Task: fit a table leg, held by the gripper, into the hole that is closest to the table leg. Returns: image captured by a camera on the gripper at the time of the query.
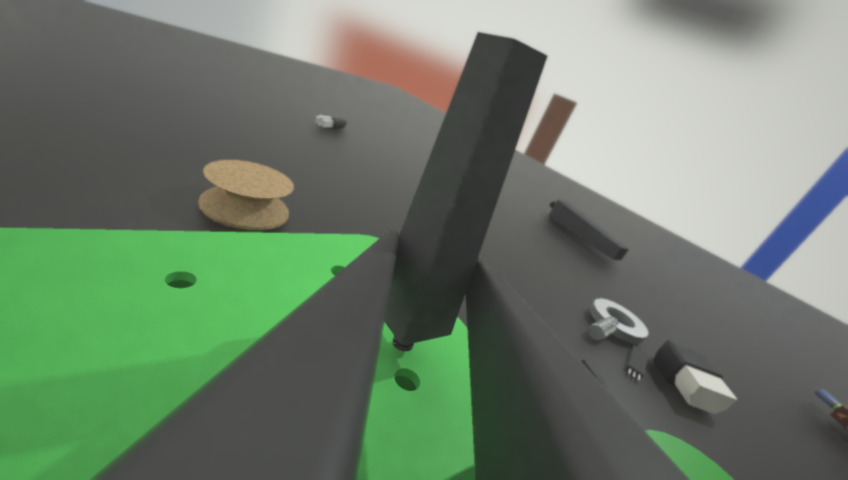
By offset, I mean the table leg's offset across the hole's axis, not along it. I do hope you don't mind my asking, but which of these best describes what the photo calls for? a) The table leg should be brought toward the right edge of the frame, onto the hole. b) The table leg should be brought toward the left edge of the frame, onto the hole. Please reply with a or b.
a
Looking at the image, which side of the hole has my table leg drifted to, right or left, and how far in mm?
Left, 6.7 mm
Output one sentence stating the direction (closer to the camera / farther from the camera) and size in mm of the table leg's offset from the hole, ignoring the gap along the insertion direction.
The table leg is 11.5 mm farther from the camera.
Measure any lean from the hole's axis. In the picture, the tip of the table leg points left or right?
right
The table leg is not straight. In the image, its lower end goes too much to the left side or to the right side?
right
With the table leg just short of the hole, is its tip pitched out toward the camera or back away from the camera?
Out toward the camera
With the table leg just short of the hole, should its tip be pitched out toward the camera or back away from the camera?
Back away from the camera
